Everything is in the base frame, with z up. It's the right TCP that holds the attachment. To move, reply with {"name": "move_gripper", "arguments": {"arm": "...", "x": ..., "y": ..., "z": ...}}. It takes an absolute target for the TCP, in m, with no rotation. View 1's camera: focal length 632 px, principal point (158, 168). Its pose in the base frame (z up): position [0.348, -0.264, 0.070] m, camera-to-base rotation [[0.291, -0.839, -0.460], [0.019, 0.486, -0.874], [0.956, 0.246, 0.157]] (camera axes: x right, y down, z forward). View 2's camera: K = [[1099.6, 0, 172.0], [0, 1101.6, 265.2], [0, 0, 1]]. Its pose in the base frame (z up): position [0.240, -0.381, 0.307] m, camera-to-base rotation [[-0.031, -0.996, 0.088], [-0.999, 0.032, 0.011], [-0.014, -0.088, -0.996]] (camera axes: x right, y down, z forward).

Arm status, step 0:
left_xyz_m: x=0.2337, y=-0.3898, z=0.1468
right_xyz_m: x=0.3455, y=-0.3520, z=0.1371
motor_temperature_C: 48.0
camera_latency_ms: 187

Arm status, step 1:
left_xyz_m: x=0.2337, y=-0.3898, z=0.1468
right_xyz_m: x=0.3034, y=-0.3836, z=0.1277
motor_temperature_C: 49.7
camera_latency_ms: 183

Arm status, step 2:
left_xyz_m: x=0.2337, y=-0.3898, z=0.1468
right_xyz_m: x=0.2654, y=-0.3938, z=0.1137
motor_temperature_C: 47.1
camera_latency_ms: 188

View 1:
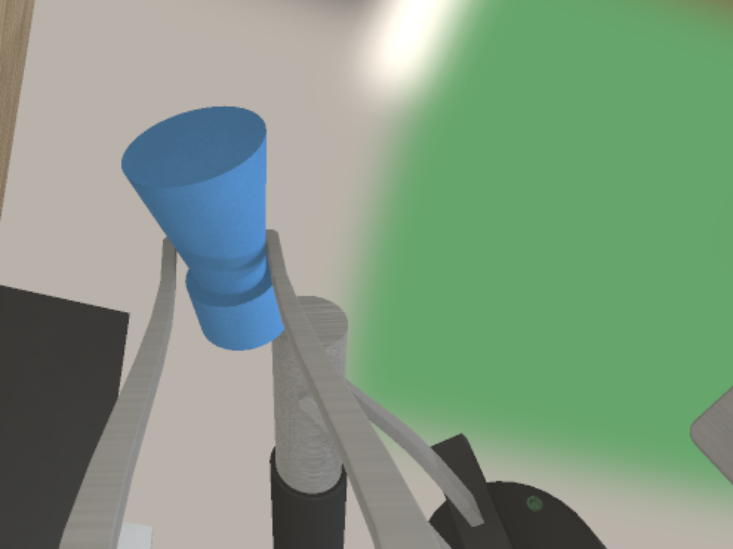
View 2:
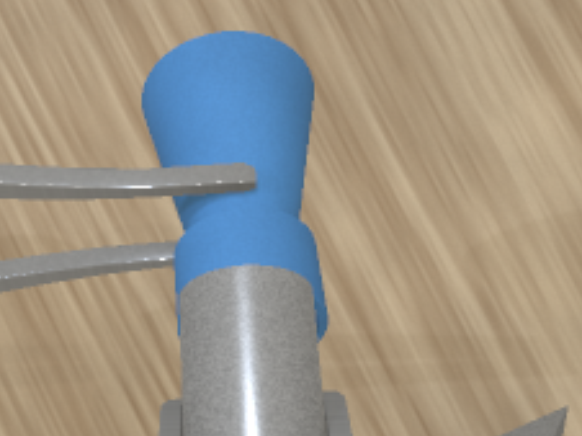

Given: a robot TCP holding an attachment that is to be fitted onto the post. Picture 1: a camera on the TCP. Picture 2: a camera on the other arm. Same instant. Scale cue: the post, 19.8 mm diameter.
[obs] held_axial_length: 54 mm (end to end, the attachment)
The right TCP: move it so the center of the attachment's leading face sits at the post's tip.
{"name": "move_gripper", "arguments": {"arm": "right", "x": 0.2698, "y": -0.3919, "z": 0.1297}}

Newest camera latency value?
188 ms

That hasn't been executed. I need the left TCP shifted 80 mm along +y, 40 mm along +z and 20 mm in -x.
{"name": "move_gripper", "arguments": {"arm": "left", "x": 0.2137, "y": -0.3098, "z": 0.1868}}
